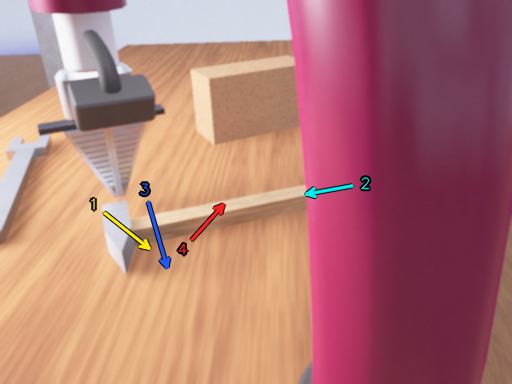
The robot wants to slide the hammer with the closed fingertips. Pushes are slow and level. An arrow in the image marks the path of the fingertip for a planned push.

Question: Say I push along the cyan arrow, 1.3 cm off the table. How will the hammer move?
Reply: It slides along with almost no turn.

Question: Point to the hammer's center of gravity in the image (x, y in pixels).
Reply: (134, 228)
